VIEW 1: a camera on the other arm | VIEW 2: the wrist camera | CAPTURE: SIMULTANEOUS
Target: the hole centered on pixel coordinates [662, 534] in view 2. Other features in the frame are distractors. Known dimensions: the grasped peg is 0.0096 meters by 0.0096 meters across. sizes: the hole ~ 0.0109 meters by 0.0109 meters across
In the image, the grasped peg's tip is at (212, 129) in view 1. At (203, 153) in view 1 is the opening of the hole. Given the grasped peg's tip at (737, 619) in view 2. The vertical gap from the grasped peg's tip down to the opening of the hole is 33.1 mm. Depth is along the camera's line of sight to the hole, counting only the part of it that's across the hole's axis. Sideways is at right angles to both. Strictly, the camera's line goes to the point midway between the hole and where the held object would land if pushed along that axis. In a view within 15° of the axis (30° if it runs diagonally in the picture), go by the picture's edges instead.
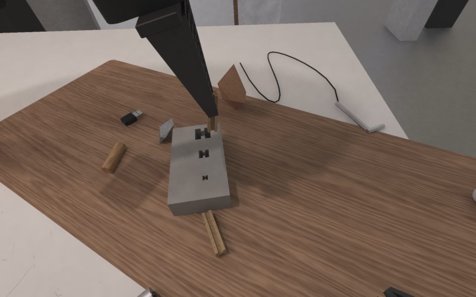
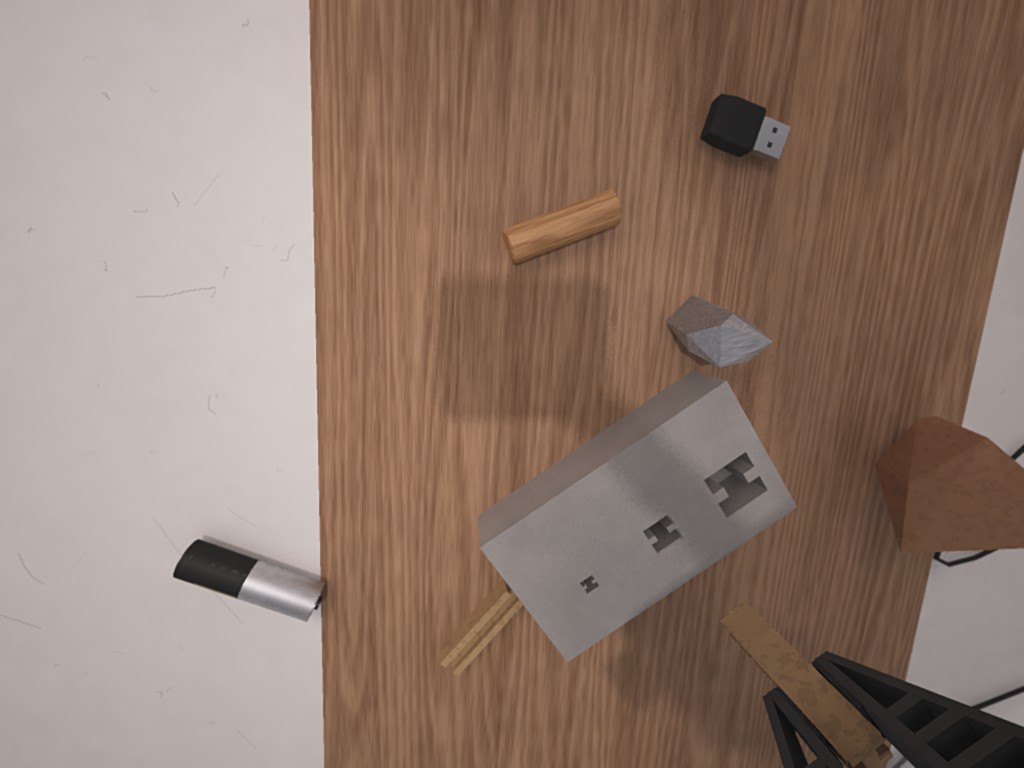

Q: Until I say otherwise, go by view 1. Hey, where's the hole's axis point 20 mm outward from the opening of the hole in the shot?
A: (200, 141)
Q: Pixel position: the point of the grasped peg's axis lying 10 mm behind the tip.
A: (212, 121)
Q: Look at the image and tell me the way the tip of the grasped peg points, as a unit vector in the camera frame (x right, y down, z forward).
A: [-0.07, 0.71, 0.70]
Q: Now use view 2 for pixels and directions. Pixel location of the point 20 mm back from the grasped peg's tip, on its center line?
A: (791, 675)
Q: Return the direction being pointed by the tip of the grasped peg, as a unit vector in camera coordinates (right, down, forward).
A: [-0.23, -0.24, 0.94]
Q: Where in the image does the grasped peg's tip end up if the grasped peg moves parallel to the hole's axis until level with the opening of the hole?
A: (684, 559)
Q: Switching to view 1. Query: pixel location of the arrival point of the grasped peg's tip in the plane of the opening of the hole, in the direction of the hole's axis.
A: (216, 150)
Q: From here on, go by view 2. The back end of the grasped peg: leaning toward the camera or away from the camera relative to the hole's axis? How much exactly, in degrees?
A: Away, 8°
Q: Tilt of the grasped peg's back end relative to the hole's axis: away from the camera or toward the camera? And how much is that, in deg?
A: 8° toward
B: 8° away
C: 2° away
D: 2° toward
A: B
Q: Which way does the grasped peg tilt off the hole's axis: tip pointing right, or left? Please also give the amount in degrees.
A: Left, 2°
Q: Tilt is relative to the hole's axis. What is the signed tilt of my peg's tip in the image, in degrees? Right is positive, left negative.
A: -2°
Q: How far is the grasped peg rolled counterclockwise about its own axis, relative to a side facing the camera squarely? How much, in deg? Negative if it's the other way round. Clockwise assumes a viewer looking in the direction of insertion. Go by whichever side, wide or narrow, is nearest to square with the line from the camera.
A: -7
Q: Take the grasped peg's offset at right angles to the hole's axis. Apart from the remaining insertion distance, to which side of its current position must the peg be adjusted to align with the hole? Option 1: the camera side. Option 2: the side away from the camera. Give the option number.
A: 1
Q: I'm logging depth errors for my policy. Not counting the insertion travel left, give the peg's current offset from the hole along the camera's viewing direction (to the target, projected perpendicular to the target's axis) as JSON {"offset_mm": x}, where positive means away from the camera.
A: {"offset_mm": 14.1}
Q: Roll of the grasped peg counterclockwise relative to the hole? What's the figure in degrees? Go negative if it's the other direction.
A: 2
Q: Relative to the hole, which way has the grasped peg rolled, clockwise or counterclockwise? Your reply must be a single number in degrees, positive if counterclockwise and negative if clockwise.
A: 2
